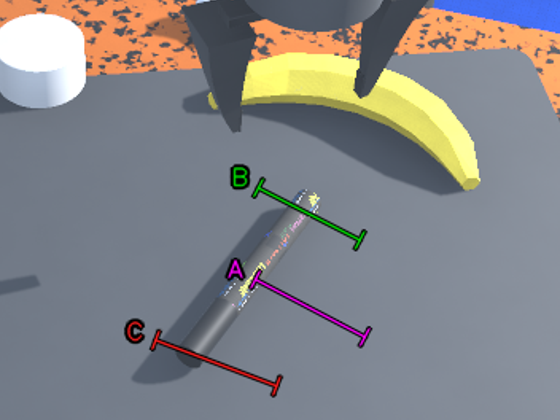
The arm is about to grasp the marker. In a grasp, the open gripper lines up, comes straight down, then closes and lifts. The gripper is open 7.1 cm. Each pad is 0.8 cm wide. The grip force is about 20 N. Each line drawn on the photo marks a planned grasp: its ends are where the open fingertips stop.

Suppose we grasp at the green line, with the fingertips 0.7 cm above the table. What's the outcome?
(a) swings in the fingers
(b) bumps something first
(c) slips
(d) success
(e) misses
d
